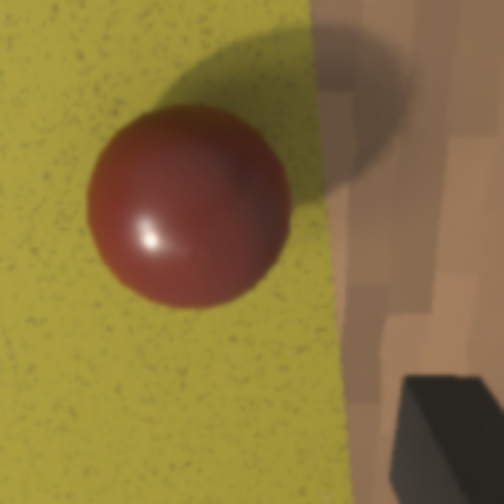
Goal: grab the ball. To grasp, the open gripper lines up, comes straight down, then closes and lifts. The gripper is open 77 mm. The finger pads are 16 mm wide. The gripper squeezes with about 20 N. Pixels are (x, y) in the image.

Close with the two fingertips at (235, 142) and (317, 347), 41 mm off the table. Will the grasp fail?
Yes
